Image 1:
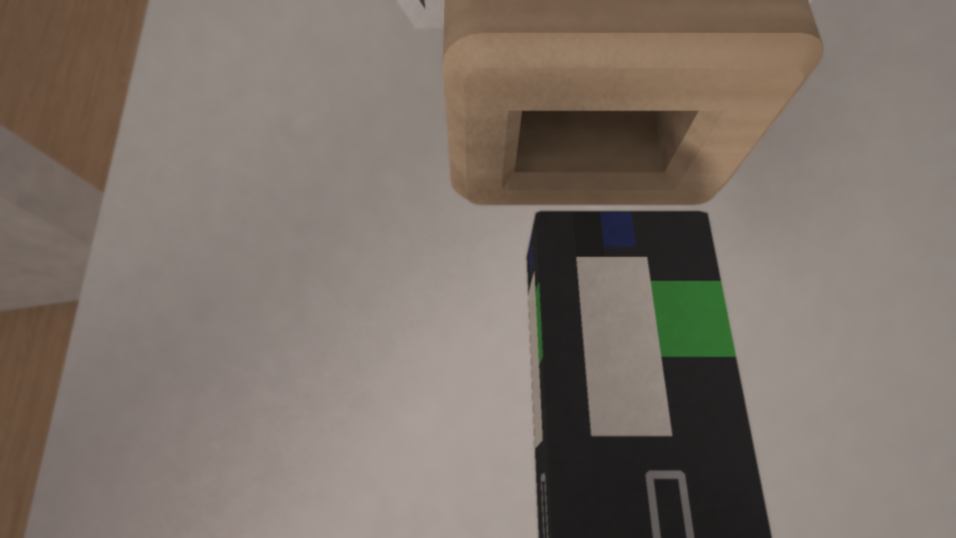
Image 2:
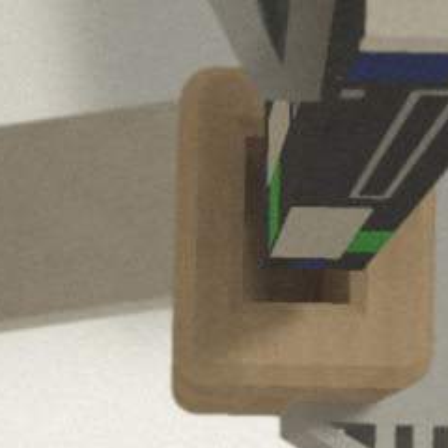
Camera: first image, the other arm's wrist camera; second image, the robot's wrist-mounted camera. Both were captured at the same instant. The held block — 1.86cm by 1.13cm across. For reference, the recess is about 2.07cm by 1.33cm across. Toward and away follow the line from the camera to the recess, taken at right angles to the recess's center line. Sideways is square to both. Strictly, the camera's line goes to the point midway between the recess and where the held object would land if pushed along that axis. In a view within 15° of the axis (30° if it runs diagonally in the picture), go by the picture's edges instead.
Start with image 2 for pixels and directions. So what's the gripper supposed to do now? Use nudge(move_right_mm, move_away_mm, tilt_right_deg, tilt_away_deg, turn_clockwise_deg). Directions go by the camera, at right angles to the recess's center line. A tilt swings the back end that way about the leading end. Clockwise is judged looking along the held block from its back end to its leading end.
nudge(0.0, 0.0, 0, 0, 0)
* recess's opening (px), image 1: [600, 154]
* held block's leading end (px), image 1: [609, 231]
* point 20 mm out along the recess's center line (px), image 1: [617, 305]
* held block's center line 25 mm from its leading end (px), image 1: [634, 456]
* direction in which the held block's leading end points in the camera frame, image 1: [0.00, -0.91, 0.41]
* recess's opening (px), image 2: [299, 216]
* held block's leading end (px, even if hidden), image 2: [312, 188]
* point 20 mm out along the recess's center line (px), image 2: [326, 160]
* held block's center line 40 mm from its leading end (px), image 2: [394, 16]
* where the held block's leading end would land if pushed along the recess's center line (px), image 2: [299, 216]
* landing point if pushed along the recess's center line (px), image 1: [600, 154]
